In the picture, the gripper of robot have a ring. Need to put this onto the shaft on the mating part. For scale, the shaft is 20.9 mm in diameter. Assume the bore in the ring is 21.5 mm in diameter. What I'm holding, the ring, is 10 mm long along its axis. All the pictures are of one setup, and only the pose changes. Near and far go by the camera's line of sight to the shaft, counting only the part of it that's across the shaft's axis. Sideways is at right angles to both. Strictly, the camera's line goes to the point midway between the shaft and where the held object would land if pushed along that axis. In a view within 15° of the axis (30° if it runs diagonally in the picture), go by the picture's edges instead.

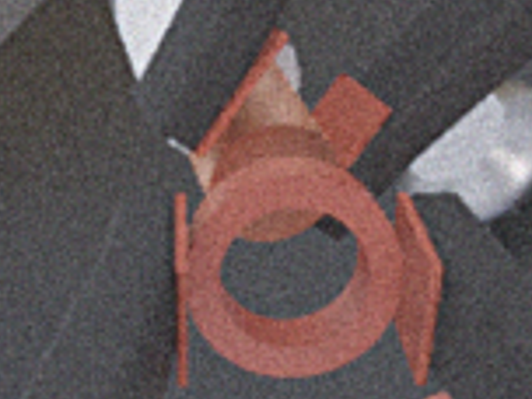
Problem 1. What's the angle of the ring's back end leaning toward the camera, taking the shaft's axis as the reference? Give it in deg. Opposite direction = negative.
+16
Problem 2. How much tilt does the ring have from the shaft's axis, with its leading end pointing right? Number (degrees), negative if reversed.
+3
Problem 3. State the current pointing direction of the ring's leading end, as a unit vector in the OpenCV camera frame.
[0.01, -0.34, 0.94]

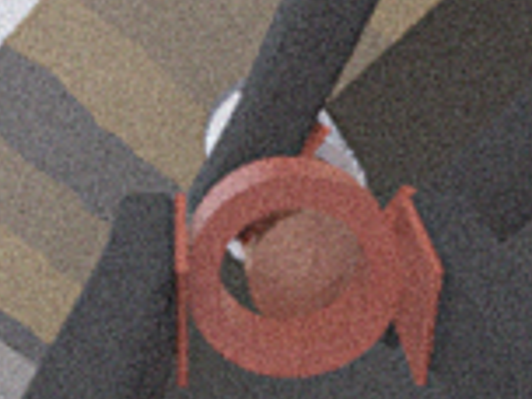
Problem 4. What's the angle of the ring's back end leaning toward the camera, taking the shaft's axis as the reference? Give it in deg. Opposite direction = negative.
0
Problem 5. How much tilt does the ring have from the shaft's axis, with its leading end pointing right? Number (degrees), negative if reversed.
0
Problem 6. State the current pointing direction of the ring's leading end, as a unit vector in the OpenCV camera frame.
[0.01, -0.35, 0.94]

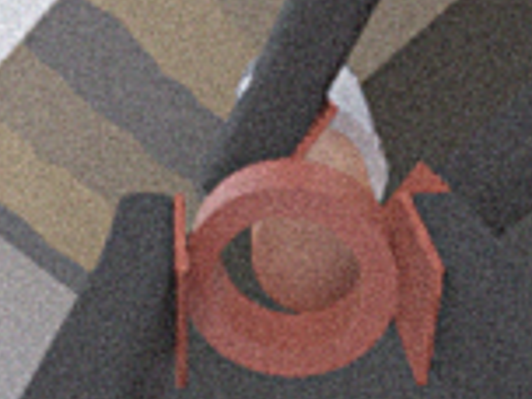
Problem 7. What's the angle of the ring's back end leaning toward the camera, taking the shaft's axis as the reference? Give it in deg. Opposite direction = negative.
-3
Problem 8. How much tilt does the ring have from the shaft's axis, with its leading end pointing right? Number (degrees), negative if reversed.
+6
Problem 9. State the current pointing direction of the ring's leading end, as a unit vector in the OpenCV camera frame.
[0.18, -0.46, 0.87]

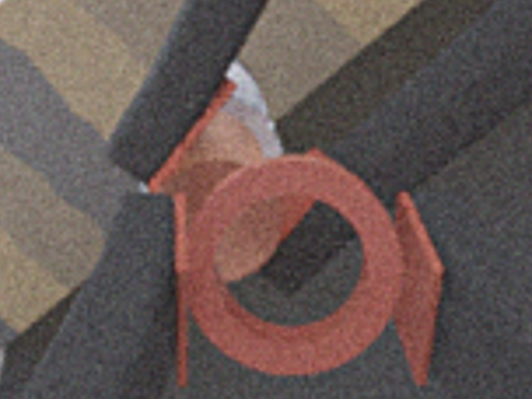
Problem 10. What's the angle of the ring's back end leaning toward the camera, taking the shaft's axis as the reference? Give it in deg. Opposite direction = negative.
+12
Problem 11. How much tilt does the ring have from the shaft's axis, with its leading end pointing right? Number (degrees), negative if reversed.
+4
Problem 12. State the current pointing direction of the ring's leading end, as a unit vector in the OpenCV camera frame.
[0.13, -0.17, 0.98]
